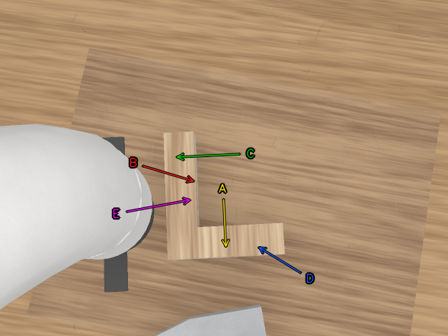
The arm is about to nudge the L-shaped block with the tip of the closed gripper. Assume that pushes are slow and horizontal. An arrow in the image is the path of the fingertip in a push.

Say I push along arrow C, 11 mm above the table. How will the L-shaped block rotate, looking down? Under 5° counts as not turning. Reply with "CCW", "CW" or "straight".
CCW
